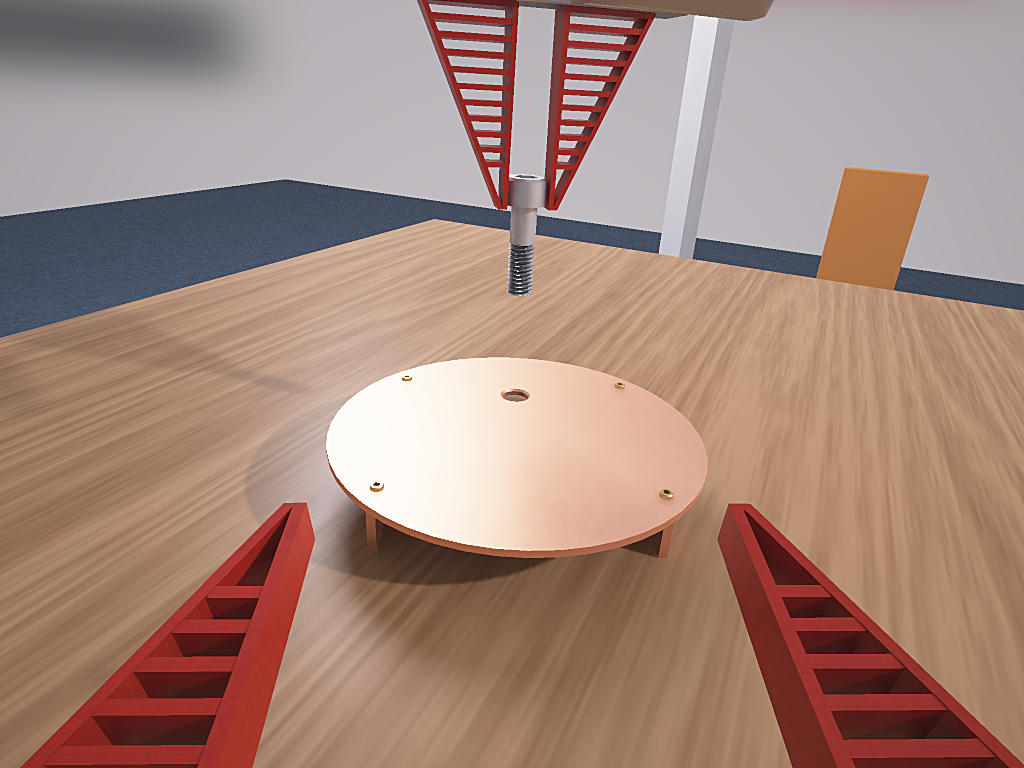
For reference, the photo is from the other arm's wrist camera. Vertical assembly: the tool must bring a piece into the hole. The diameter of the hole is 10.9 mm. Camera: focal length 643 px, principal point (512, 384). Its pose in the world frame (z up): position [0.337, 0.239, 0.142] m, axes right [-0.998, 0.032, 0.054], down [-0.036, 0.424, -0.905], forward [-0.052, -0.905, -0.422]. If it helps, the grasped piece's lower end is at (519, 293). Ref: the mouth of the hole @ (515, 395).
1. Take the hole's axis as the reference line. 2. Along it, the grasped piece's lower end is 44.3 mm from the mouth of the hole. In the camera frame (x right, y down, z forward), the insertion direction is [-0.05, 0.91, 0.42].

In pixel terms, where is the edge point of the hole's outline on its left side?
(502, 394)
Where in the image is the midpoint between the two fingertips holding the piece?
(525, 208)
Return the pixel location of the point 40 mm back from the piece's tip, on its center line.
(525, 187)
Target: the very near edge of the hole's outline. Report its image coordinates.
(514, 400)
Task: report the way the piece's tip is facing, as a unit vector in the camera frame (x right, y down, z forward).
[-0.05, 0.91, 0.42]
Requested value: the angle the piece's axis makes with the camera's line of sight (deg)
73 deg
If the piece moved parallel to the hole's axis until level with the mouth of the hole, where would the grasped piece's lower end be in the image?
(512, 394)
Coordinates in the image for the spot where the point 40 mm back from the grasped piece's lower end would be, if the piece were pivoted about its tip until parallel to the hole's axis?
(525, 187)
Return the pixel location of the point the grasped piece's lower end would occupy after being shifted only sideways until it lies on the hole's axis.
(521, 293)
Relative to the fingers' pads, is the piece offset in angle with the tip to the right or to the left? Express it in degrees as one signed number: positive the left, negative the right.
0
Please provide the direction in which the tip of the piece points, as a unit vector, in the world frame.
[0.00, 0.00, -1.00]
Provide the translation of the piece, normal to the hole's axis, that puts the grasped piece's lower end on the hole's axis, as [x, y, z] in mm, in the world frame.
[-1.0, 0.1, 0.0]
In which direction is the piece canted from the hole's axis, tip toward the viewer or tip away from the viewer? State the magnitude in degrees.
0 deg
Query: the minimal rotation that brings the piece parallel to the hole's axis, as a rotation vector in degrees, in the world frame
[0, 0, 0]
